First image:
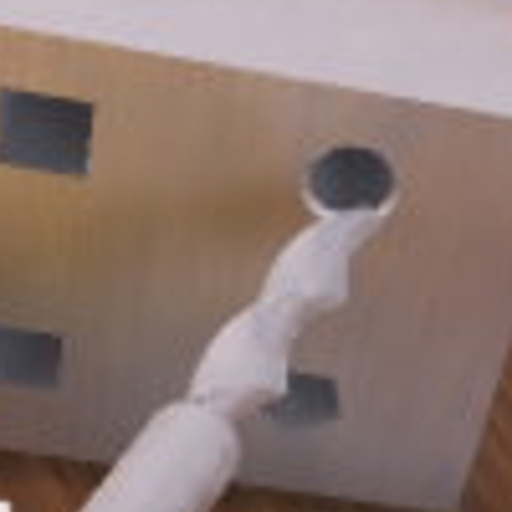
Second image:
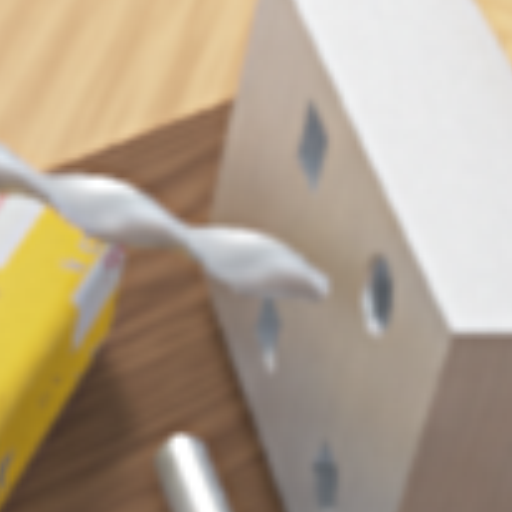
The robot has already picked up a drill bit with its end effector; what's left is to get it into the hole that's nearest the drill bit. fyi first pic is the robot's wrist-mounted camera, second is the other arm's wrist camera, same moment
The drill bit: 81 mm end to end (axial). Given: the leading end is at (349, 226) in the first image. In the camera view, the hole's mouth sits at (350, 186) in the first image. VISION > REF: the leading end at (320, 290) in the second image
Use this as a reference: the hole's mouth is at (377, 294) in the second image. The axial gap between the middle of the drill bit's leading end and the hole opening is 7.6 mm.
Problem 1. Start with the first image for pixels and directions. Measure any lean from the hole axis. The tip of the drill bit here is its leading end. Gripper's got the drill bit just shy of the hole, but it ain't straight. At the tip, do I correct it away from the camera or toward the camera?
Toward
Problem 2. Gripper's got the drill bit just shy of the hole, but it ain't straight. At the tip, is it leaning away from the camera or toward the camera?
Away
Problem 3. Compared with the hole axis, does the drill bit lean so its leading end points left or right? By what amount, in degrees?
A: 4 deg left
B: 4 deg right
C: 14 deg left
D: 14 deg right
D
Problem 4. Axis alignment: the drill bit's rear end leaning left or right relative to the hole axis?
Left
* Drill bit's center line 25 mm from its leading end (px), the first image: (273, 332)
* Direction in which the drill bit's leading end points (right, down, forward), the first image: [0.21, -0.39, 0.90]
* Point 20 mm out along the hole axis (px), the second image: (223, 295)
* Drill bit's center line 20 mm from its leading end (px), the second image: (170, 235)
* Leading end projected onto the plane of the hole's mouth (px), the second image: (379, 289)
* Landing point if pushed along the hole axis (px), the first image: (352, 180)
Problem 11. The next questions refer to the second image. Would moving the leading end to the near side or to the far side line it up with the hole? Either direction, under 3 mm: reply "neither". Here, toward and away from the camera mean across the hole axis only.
neither
